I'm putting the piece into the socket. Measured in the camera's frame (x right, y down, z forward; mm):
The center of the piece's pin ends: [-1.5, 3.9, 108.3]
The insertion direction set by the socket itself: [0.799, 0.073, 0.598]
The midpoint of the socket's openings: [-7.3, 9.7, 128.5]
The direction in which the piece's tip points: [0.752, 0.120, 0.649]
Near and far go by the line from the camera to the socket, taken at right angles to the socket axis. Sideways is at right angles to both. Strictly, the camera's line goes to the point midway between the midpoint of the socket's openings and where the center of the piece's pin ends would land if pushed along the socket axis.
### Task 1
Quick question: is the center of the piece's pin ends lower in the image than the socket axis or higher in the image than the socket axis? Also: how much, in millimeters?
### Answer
higher, 4.8 mm
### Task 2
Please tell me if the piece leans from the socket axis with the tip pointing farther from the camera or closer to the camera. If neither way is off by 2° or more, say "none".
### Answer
farther
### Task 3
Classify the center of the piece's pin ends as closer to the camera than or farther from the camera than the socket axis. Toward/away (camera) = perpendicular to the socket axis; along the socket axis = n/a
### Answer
closer
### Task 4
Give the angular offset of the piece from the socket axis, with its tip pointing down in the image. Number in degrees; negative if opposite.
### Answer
3
